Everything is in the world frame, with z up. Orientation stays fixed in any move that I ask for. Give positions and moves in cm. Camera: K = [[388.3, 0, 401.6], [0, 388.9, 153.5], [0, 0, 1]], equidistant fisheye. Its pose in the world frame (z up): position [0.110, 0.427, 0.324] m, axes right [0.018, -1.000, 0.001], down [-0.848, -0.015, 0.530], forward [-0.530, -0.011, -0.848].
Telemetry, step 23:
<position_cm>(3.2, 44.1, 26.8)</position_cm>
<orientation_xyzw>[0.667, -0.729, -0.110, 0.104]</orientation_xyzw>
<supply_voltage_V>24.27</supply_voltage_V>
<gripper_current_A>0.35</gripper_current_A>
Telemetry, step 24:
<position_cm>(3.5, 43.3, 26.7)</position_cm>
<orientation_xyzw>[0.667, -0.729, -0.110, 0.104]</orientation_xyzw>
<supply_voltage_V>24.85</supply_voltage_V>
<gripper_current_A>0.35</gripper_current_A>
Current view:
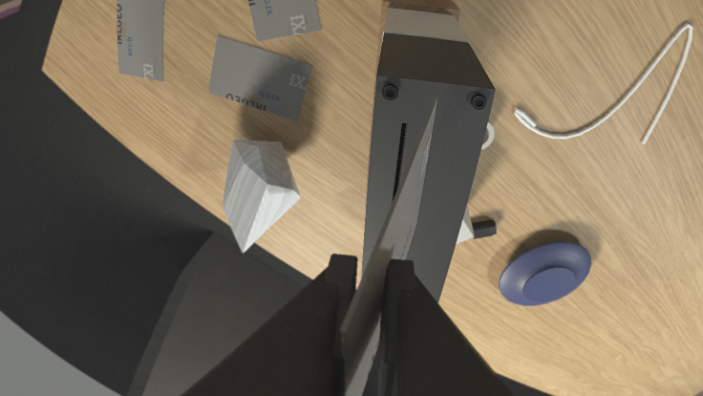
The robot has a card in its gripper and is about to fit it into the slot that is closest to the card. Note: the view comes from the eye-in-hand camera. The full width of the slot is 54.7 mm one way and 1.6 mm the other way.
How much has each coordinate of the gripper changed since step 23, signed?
(0.3, -0.8, -0.1)

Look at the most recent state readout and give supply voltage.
24.85 V

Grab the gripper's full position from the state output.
(3.5, 43.3, 26.7)

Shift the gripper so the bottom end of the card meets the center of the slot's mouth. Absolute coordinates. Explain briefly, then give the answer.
Now at (3.5, 43.3, 26.7)
Move by (-1.9, 1.0, -1.7)
x: 3.5 - 1.9 = 1.6
y: 43.3 + 1.0 = 44.3
z: 26.7 - 1.7 = 25.0
Answer: (1.6, 44.3, 25.0)

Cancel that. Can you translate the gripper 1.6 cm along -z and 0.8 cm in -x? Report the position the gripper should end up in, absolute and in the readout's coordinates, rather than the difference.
(2.7, 43.3, 25.1)
